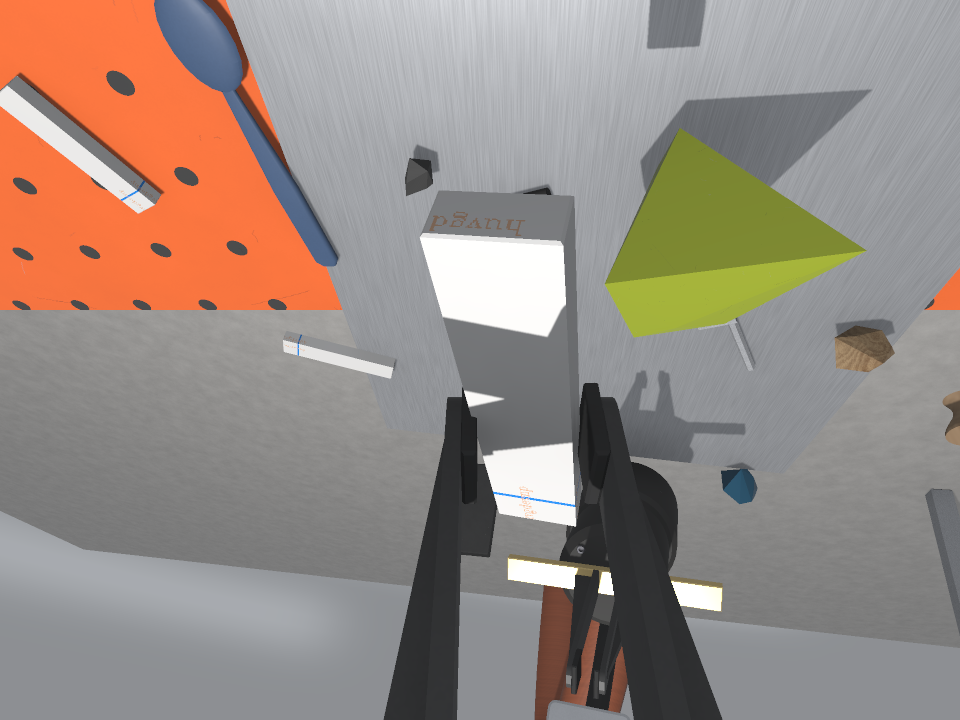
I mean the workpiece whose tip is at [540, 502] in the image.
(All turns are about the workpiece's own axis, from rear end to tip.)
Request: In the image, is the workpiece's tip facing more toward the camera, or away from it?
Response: away

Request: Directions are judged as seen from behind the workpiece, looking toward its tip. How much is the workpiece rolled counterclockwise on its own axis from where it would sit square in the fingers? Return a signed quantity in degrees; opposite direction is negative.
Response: -13
